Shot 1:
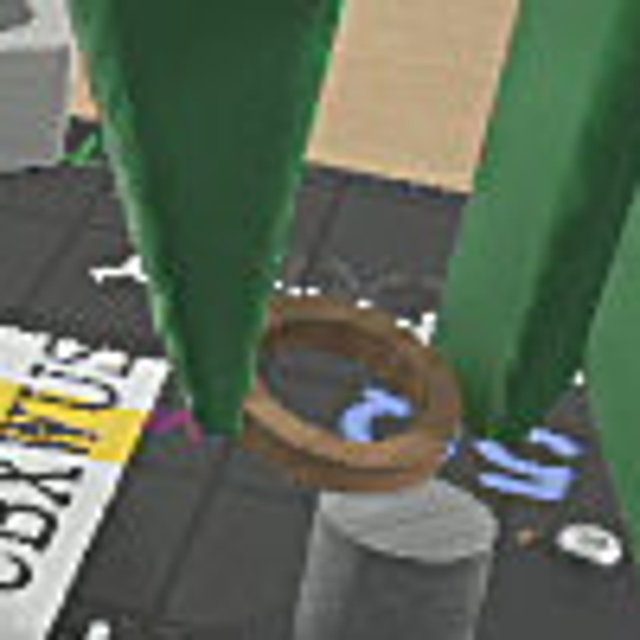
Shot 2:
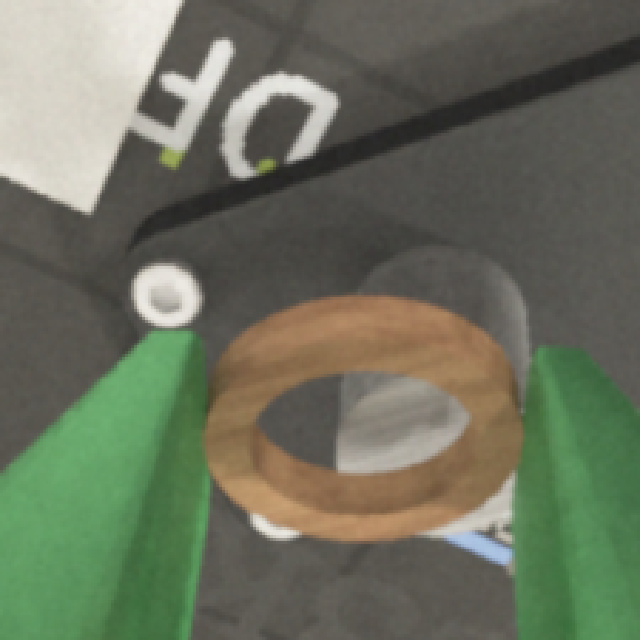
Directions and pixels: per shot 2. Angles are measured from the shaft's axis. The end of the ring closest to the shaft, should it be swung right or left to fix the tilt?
It should be swung right.

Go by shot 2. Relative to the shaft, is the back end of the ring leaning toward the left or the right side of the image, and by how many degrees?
Toward the right side, 3 degrees

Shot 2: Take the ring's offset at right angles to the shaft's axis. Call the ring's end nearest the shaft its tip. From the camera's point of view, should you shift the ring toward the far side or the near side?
The far side

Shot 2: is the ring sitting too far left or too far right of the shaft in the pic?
too far left

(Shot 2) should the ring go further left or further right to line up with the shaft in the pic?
further right

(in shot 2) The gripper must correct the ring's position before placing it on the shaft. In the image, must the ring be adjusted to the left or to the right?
To the right

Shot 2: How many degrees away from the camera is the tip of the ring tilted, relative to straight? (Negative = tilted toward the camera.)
-16°

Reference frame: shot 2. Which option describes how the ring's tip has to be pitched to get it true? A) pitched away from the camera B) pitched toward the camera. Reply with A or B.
A
